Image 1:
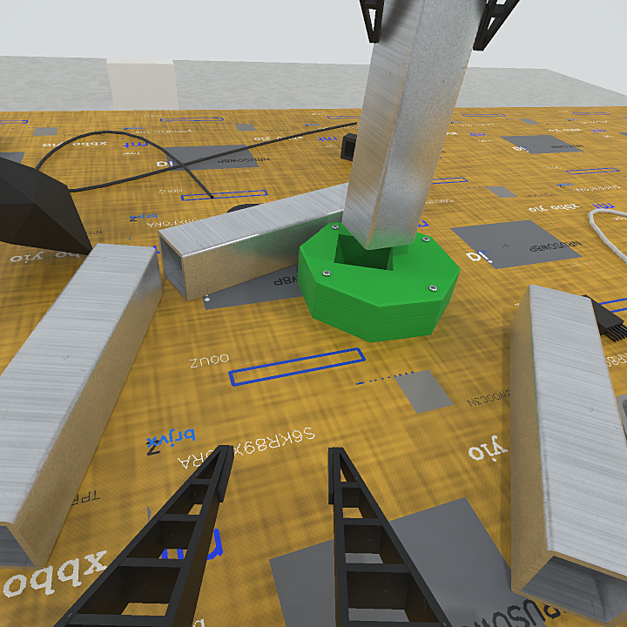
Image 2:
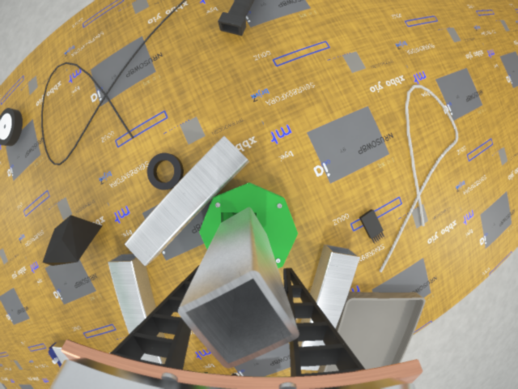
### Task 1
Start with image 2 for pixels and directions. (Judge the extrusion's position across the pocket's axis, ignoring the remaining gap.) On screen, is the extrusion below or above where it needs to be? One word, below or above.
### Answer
above
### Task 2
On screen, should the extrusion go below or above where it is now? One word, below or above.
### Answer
below
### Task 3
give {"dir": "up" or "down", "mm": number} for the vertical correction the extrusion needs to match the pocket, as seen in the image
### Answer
{"dir": "down", "mm": 2.3}
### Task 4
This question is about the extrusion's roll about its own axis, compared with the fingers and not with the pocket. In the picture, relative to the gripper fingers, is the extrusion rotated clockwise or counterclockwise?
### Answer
It's rotated counterclockwise.
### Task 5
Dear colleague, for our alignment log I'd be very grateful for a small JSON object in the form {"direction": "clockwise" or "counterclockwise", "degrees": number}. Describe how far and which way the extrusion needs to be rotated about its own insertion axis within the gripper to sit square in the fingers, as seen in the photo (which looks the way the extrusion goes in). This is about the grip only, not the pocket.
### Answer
{"direction": "clockwise", "degrees": 31}
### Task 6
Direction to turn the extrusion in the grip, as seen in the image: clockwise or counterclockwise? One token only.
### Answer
clockwise
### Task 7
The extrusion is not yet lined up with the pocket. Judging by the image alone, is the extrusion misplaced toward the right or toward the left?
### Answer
Toward the right
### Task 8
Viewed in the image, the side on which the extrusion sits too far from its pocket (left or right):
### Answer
Right
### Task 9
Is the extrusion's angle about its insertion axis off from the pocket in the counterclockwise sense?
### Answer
Yes.
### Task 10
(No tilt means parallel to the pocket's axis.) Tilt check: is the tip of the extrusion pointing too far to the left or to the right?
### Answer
left
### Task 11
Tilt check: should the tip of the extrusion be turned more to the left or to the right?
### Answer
right
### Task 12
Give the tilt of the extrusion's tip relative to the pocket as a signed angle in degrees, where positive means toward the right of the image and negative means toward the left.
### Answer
-2°
